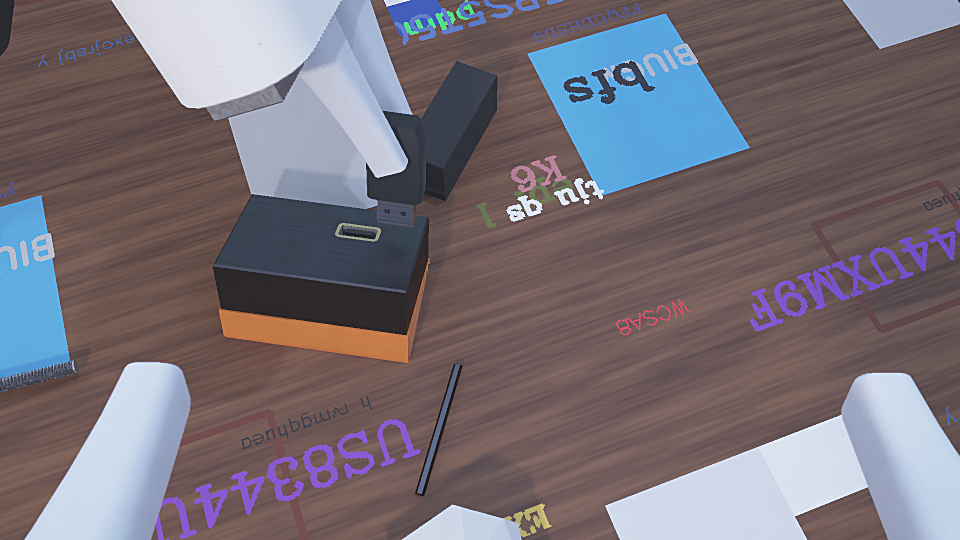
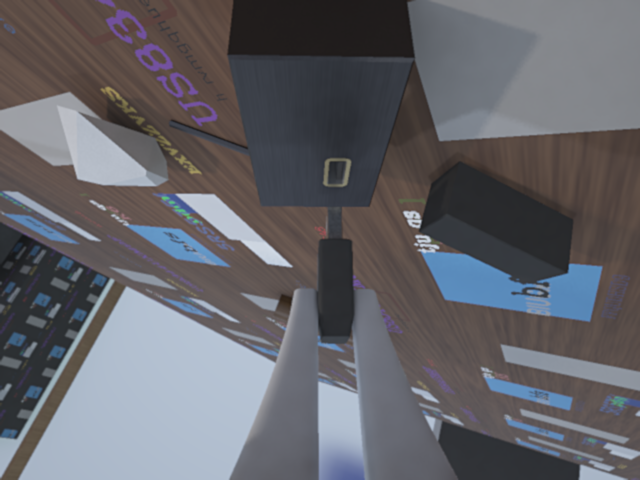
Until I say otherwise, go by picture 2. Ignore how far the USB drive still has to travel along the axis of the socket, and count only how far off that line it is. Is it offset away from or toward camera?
Away
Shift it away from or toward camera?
Toward
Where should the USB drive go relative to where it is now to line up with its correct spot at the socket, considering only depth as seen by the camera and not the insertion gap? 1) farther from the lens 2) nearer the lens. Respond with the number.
2
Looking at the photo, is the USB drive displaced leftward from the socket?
Yes
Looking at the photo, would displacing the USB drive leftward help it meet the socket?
No
